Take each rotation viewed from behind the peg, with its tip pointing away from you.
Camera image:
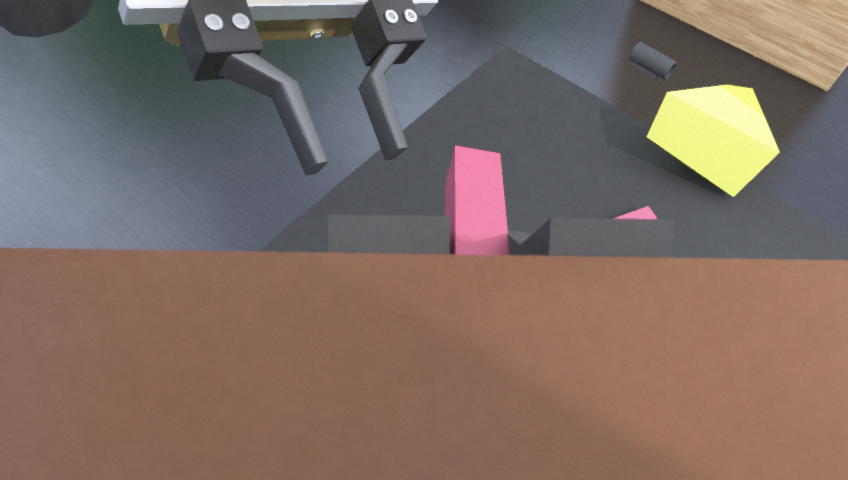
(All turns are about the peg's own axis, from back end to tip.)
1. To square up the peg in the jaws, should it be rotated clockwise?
no

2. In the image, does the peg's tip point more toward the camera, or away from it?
away
